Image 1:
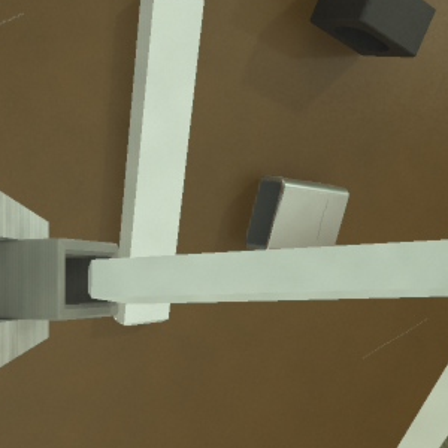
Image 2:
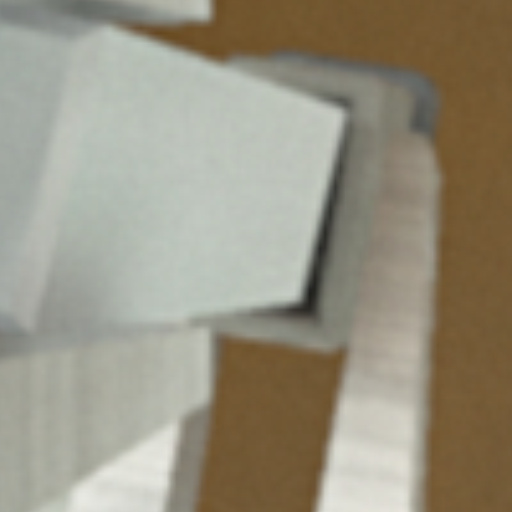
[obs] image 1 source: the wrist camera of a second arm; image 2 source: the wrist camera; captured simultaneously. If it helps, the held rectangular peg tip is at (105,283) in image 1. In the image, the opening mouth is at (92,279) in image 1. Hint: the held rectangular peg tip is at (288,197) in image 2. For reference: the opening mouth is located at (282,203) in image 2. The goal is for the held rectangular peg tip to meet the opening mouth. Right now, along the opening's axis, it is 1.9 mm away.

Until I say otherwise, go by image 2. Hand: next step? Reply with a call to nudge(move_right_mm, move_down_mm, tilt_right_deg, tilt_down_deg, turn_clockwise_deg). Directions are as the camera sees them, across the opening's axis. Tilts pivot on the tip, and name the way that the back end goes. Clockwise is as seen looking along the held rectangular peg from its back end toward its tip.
nudge(-0.6, 0.4, 2, 1, -5)
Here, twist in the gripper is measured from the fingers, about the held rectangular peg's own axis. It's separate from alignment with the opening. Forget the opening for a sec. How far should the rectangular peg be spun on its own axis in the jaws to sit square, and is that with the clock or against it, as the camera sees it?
14 degrees against the clock
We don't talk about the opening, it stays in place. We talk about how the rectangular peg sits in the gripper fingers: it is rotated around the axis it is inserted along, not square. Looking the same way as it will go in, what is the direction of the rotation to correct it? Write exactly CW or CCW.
CCW
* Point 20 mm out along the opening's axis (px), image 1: (233,278)
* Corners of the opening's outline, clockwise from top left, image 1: (67,253), (114,256), (114,302), (67,305)
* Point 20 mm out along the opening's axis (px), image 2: (240,205)
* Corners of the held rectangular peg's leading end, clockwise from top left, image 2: (285,109), (332,121), (291,284), (244,272)
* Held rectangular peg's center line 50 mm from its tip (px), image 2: (130,181)
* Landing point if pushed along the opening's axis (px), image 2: (291,197)
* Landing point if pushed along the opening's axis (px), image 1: (93,283)
